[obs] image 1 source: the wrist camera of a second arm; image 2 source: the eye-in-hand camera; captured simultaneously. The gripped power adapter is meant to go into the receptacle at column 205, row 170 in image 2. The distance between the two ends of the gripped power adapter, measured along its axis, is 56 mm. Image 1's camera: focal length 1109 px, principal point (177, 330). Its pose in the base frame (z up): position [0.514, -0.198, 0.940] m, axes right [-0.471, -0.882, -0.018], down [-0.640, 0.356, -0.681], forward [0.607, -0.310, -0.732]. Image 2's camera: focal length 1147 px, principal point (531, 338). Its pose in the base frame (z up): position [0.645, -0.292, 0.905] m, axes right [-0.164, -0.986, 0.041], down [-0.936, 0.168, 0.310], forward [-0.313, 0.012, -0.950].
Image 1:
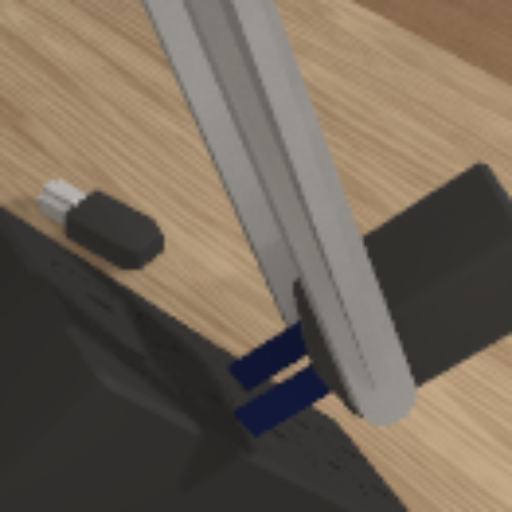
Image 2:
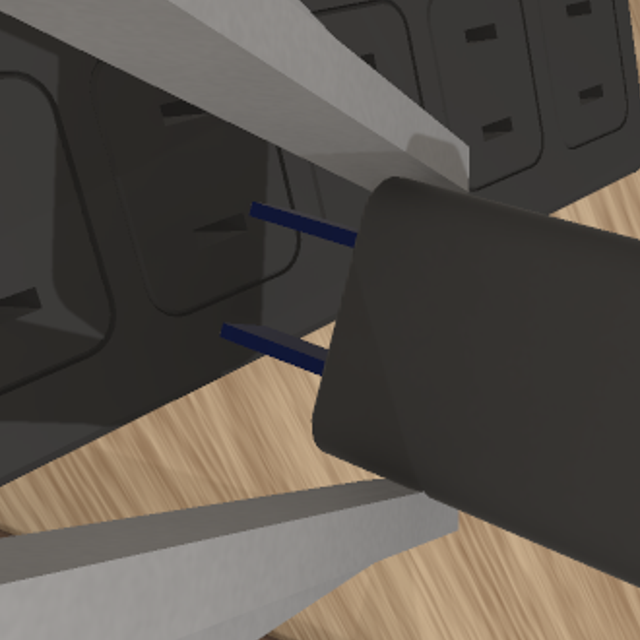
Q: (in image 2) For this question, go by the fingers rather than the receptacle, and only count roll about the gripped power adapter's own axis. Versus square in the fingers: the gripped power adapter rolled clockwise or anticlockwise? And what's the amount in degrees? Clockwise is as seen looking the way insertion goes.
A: anticlockwise, 1°

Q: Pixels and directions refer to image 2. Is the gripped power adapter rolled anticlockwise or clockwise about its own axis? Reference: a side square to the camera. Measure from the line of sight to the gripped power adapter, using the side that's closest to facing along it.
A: anticlockwise

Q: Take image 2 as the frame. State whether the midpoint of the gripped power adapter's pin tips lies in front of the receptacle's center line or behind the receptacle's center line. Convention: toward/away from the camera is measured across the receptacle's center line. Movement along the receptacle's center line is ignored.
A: behind

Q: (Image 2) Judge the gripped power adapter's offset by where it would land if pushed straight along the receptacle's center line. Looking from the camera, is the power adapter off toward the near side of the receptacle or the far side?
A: Far side

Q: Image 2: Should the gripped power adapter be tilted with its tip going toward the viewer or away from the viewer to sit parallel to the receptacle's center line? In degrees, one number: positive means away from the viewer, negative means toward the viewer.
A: 4

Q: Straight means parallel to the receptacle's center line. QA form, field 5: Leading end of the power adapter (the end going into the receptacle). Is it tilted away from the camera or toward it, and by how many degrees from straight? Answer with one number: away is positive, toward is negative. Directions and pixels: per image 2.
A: -4°

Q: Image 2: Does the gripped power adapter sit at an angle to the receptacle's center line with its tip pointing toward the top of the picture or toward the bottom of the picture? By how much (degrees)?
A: up, 13°

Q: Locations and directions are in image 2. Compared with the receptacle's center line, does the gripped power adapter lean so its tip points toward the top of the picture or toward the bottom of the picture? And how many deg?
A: up, 13°

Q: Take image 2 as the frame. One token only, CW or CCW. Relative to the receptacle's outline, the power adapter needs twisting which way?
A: CCW

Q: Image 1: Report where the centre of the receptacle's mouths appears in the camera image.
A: (196, 373)

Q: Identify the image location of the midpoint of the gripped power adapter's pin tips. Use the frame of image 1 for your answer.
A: (240, 401)

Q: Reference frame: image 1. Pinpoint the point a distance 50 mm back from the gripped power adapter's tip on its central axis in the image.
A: (491, 247)

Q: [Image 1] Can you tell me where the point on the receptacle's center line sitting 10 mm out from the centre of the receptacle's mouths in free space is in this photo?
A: (235, 335)

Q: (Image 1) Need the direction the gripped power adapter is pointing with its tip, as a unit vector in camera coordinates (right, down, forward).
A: [-0.79, 0.52, 0.33]

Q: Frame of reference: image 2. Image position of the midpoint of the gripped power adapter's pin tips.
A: (255, 271)

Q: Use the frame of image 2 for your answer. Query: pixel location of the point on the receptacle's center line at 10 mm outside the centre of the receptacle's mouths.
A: (272, 167)

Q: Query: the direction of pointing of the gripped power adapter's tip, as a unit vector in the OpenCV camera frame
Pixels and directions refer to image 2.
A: [-0.83, -0.27, 0.48]

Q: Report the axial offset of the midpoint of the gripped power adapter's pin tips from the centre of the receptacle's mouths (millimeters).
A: 3 mm

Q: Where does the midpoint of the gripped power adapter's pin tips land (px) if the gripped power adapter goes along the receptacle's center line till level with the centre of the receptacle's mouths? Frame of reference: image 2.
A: (233, 271)

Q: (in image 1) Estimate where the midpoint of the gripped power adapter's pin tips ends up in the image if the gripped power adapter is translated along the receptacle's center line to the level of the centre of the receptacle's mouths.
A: (226, 414)

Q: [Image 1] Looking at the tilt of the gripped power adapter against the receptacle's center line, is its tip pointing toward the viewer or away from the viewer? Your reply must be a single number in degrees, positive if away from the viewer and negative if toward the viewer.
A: 8
